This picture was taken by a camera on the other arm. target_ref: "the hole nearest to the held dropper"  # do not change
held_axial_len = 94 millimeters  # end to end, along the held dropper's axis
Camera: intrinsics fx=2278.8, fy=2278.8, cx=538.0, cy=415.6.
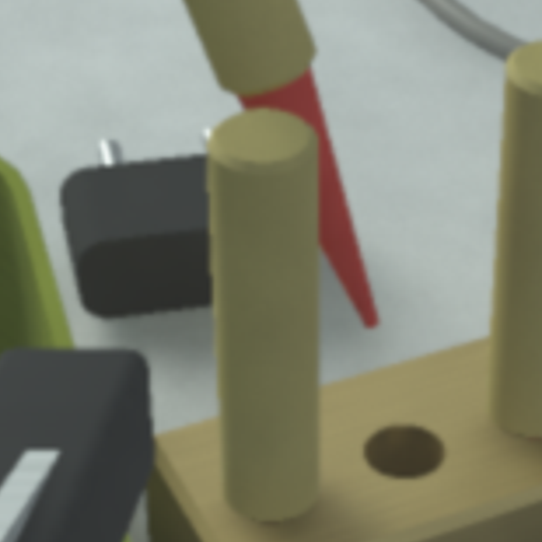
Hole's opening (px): (404, 451)
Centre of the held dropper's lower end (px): (372, 324)
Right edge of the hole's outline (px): (445, 452)
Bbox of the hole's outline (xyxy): [363, 424, 445, 479]
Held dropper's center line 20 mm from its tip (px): (319, 193)
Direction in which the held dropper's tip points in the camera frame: [0.30, 0.81, 0.50]
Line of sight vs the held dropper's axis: 63.4°
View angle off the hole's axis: 47.9°
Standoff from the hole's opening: 19.7 mm
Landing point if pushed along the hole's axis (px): (370, 437)
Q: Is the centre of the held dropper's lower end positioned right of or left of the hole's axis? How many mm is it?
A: Left, 4.6 mm
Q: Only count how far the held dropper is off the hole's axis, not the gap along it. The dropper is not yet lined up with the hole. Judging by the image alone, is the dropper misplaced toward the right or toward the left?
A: Toward the left
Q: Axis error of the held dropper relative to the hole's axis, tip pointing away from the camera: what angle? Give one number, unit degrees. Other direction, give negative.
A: -10.1
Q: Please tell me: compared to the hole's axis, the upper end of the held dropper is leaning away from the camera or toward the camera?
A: Away
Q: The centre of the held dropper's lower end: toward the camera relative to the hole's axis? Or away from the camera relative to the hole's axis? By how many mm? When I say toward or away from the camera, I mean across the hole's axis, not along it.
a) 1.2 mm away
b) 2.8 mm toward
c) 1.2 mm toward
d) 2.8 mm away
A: d
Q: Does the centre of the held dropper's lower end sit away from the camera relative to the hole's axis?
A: Yes
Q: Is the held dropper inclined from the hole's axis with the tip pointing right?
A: Yes
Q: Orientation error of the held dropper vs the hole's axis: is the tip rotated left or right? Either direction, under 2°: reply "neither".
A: Right
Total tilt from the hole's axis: 22.8°
